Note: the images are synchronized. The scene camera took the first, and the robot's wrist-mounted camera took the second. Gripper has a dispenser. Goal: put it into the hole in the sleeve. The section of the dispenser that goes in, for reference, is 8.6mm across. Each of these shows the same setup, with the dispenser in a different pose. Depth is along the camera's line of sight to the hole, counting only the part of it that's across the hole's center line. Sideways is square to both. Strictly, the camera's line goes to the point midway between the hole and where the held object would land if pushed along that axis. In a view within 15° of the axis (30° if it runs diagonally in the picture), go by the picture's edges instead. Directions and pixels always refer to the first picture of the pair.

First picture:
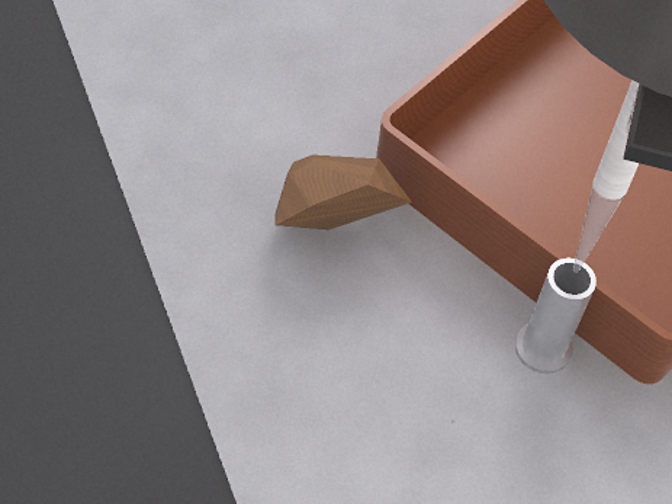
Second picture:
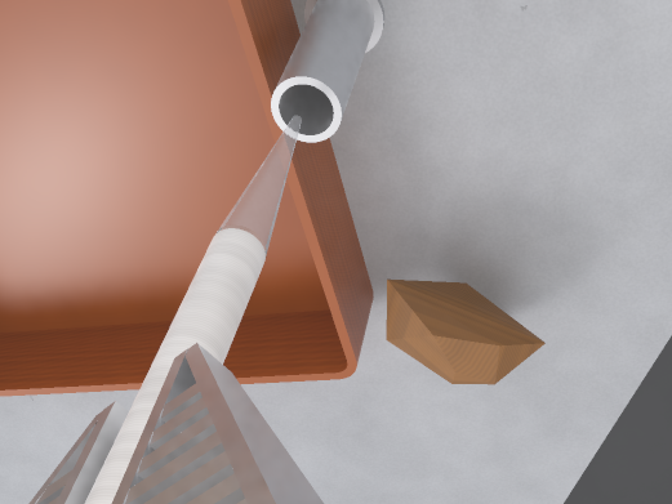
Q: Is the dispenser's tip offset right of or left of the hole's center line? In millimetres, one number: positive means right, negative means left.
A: 0
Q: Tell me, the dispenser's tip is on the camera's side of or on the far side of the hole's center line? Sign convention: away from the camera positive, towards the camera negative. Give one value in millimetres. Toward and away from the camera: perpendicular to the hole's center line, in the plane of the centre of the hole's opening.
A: 1
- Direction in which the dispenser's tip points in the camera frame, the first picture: [-0.03, 0.59, 0.81]

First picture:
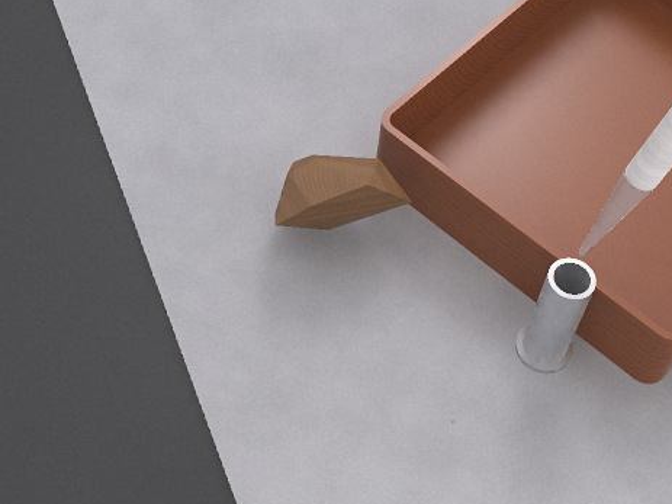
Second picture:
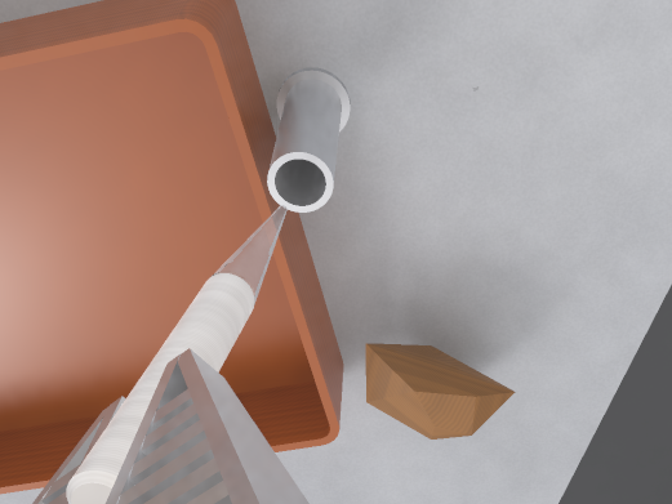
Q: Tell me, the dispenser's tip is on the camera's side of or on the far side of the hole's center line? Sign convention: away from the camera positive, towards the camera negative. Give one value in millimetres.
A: 4
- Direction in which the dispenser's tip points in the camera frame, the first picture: [-0.19, 0.53, 0.83]

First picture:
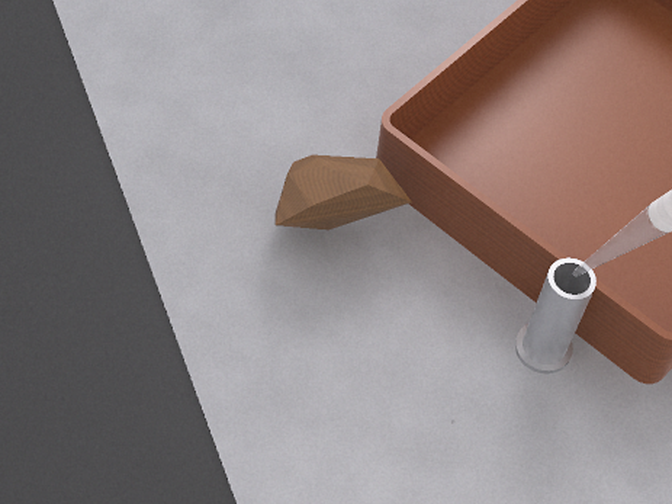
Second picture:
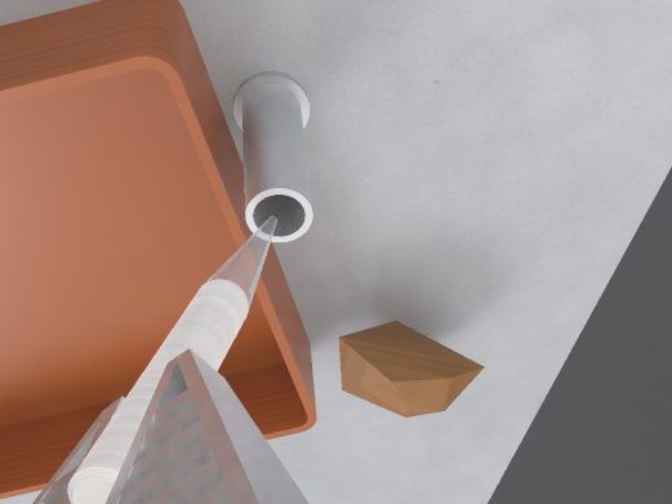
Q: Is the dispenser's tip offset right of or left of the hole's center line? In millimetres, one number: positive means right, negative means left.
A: 0
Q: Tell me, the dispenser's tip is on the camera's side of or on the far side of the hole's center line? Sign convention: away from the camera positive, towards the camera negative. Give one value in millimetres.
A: 1
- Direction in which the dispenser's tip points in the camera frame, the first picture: [-0.37, 0.42, 0.83]

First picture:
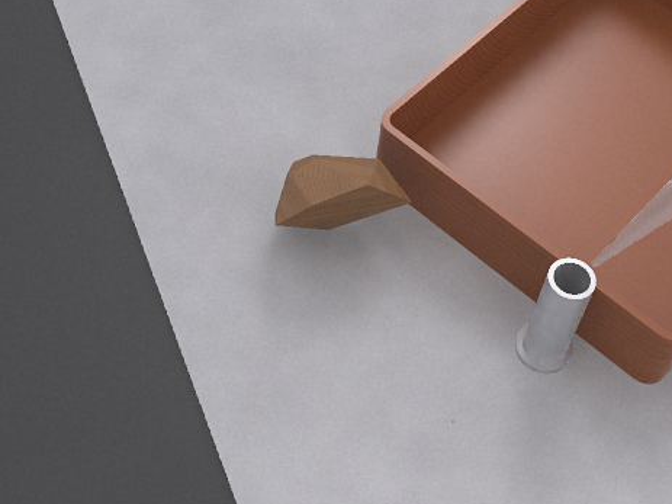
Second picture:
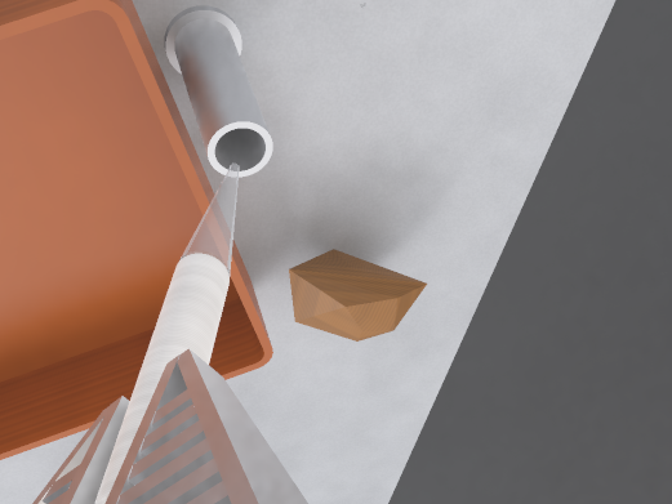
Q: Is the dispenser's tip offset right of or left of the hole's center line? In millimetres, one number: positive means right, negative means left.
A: 4
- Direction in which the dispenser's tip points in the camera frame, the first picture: [-0.40, 0.52, 0.76]

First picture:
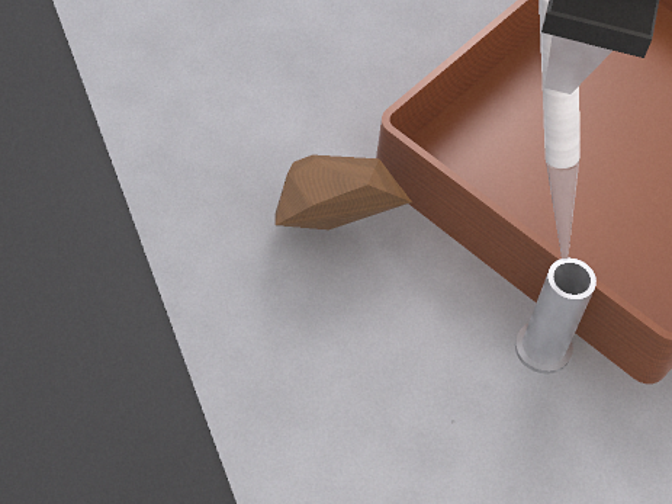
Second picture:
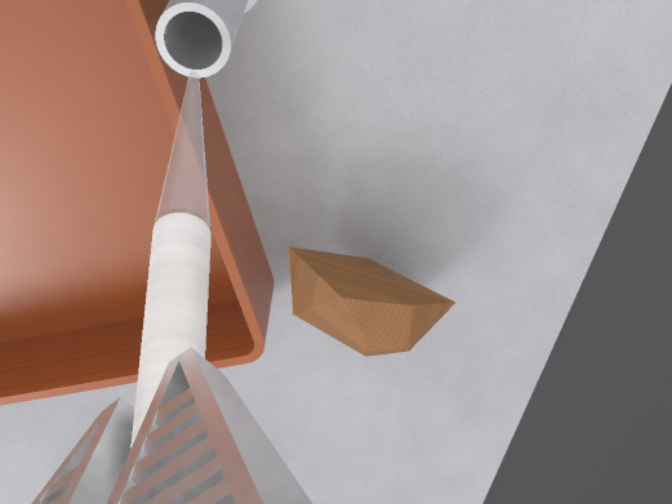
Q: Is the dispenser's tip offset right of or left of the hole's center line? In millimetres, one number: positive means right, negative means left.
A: -4
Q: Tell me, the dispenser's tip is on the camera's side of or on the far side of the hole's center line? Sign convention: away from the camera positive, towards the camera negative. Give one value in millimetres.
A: 2
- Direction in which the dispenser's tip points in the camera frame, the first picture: [0.17, 0.69, 0.70]

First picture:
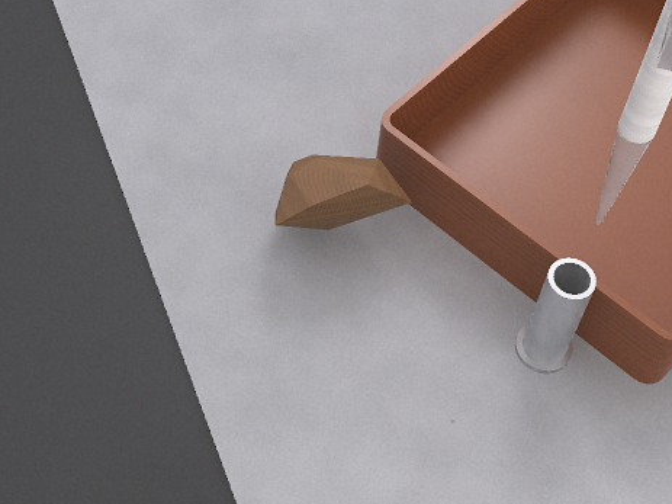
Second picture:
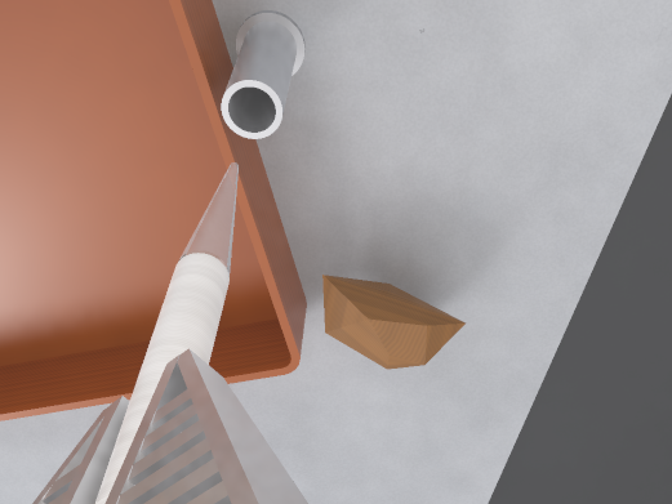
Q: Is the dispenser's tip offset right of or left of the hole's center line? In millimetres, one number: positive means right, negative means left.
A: 1
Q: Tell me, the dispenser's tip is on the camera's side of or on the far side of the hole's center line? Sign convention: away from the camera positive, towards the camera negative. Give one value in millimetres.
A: -1
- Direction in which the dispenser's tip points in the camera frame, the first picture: [-0.02, 0.57, 0.82]
